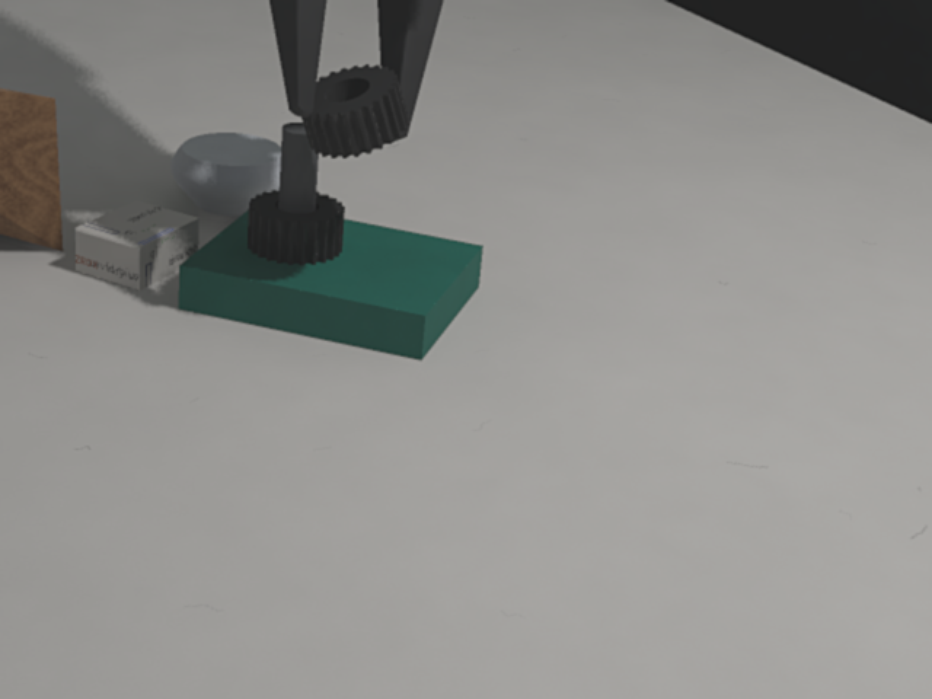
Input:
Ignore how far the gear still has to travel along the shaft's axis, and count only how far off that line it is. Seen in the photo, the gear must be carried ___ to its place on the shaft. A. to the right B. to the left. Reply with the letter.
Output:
B

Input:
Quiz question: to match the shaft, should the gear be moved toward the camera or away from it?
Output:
Away from it

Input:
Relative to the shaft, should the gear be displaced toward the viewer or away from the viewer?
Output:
Away from the viewer

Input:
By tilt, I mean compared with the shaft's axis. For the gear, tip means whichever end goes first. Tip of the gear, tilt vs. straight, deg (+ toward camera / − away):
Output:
-10°

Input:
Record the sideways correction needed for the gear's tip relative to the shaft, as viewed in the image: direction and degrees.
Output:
Left, 18°

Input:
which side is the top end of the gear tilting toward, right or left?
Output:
left
